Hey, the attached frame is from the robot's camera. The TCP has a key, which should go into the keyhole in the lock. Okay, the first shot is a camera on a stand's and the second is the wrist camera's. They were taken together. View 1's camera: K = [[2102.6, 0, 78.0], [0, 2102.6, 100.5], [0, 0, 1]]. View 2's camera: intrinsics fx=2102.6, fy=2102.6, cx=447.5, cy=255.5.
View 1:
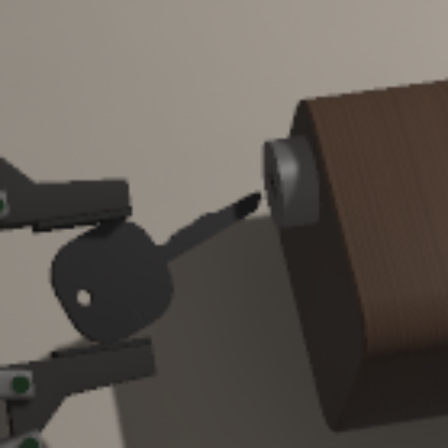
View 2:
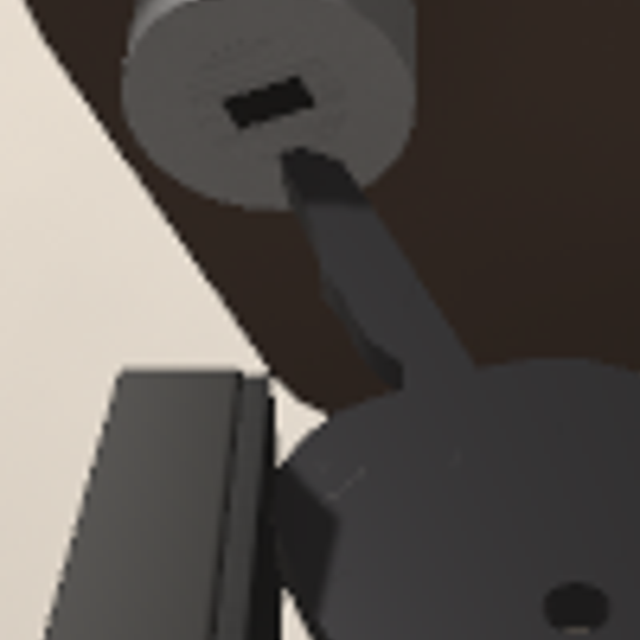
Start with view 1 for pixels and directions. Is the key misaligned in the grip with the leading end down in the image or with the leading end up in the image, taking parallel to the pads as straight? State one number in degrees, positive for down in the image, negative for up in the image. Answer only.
-22

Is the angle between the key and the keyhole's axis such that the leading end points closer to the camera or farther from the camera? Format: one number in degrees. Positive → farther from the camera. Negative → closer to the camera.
11

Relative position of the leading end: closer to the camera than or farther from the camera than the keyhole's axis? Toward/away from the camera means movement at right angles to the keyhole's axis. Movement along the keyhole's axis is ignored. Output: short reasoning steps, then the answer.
View 1: leading end at [258, 194], keyhole at [272, 184]
View 2: leading end at [291, 164], keyhole at [268, 102]
Let g be the gap along the axis, d the offset away from view 1's camera, and s the offset downward in view 1
s ≈ 2.0 mm
In view 1 it looks 3.9 mm out along the axis: 0.98 g + 0.2 d = 3.9
In view 2 it looks 4.5 mm out along the axis: 0.65 g + 0.76 d - 0.06 s = 4.5
Solving: g = 3.3 mm, d = 3.2 mm
Final answer: Farther

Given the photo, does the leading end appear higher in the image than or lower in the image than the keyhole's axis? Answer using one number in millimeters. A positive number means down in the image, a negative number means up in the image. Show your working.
Leading end at [258, 194], keyhole at [272, 184]
Gap along the axis ≈ 3.3 mm
Pushed straight in, it lands at [271, 192]
Its miss has a component of 7.9 px down in the image
Scale that way ≈ 3.95 px/mm
Offset = 7.9 / 3.95 = 2.0 mm
Final answer: 2.0

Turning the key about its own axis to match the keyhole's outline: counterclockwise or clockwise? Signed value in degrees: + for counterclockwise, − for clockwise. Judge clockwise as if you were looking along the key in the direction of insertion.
22

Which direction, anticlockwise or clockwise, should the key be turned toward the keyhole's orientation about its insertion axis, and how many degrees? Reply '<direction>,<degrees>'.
anticlockwise,22

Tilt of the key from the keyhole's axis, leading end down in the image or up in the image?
Up

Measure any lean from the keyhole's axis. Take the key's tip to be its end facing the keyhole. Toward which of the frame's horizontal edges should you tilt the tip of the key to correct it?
Toward the bottom edge

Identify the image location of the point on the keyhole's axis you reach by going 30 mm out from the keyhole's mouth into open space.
[156, 200]

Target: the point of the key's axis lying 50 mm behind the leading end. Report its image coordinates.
[95, 291]

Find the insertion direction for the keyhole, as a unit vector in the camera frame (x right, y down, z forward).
[0.98, -0.13, 0.11]

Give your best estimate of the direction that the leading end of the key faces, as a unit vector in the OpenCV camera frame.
[0.84, -0.47, 0.29]

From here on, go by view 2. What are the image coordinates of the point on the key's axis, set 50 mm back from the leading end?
[553, 593]

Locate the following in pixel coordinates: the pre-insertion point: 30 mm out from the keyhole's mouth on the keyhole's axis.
[237, 394]

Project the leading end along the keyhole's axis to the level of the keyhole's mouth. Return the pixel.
[294, 136]

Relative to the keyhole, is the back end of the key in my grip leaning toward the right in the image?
Yes

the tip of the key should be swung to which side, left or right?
right
